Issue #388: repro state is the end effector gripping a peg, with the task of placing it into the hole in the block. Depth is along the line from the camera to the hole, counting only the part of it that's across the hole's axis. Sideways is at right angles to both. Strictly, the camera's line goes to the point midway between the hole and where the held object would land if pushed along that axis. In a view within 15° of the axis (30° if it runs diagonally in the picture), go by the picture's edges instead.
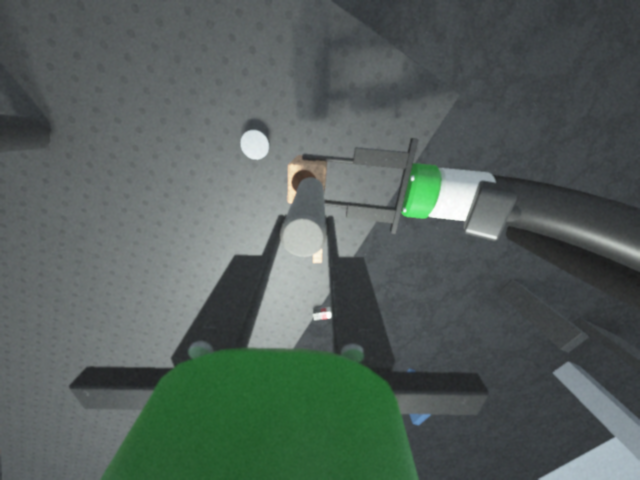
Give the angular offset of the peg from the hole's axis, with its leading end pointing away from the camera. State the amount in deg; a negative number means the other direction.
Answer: 4
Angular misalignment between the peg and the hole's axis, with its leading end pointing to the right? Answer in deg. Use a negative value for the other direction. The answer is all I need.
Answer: -2
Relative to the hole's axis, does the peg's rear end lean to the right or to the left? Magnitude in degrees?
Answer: Right, 2°
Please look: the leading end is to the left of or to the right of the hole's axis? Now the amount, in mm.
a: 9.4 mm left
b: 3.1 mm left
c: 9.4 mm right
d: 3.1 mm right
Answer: c
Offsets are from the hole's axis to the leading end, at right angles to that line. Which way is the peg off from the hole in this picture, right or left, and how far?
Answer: Right, 9.4 mm
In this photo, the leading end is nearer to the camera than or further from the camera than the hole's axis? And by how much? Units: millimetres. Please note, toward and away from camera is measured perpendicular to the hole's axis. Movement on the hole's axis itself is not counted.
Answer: Further, 3.7 mm
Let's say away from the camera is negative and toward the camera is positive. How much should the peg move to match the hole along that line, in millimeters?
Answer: +3.7 mm
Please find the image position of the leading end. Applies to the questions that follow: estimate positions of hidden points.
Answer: (310,190)
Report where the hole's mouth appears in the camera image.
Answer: (304,182)
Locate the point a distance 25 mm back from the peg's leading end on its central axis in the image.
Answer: (309,196)
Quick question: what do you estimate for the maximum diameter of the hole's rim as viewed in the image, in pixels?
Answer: 27 px
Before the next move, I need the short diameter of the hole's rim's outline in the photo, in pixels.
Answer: 25 px
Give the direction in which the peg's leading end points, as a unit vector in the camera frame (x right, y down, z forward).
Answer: [0.00, -0.40, 0.92]
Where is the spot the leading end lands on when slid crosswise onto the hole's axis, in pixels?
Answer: (303,183)
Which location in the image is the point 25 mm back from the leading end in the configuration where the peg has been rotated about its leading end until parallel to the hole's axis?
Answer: (308,197)
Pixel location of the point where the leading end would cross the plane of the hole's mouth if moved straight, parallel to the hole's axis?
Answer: (310,189)
